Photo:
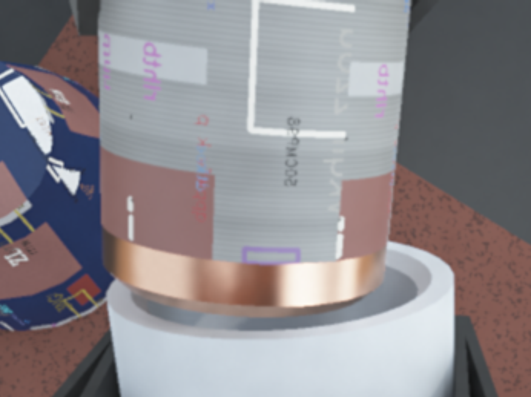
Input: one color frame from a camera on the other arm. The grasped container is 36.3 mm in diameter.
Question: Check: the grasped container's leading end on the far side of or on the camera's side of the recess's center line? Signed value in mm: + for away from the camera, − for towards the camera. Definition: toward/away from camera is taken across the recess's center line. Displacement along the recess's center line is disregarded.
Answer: -5.6
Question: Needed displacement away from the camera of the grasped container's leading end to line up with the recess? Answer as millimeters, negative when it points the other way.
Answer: +5.6
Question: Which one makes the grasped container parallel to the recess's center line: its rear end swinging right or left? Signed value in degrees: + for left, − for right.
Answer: +7
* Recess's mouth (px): [283, 279]
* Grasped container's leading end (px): [246, 278]
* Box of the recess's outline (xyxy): [146, 243, 417, 325]
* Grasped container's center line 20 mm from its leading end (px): [252, 124]
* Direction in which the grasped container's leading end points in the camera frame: [-0.11, 0.93, 0.36]
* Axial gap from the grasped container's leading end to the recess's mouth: 2.1 mm
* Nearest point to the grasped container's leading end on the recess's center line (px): [282, 264]
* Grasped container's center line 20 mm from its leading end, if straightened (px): [233, 124]
